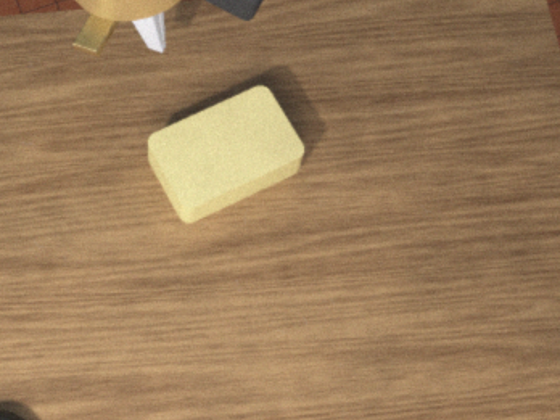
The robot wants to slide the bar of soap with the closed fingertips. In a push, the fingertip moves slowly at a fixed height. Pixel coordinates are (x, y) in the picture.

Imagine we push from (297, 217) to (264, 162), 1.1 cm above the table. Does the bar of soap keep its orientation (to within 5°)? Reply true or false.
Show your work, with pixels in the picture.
In the picture, it goes mostly up.
The center of mass is at (225, 153).
The push's line passes right of the center of mass.
Pushing up, right of the center of mass, turns it counterclockwise.
Answer: false
